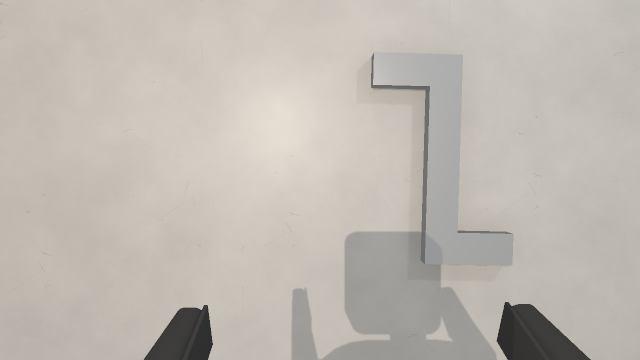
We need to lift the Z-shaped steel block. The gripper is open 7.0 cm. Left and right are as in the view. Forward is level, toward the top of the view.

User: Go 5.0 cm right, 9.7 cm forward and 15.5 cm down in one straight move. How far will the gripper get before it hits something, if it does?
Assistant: All the way
